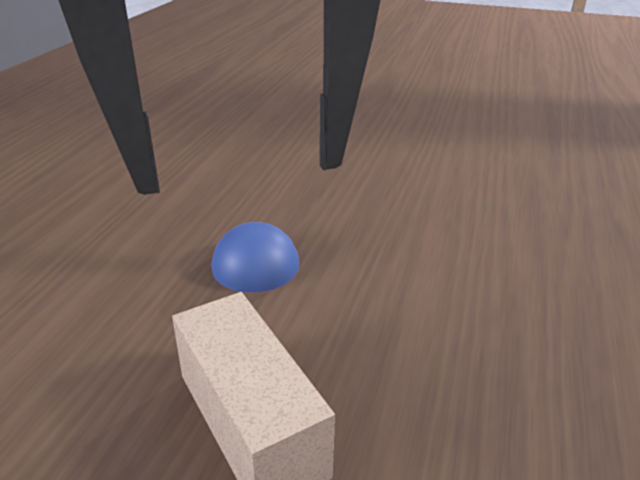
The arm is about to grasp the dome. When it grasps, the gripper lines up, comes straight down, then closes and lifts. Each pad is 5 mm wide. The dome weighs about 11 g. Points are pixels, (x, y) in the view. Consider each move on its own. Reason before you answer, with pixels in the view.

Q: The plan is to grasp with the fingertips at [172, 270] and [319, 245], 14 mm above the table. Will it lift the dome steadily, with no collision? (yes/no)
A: Way in: clear.
The fingers overlap it by 5 mm from their tips.
They meet a corner or a slope.
That's too steep for friction to hold.
Answer: no

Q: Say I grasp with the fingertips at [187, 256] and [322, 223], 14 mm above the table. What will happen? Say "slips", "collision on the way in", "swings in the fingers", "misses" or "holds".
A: Way in: clear.
The fingers overlap it by 6 mm from their tips.
They meet a corner or a slope.
That's too steep for friction to hold.
Answer: slips
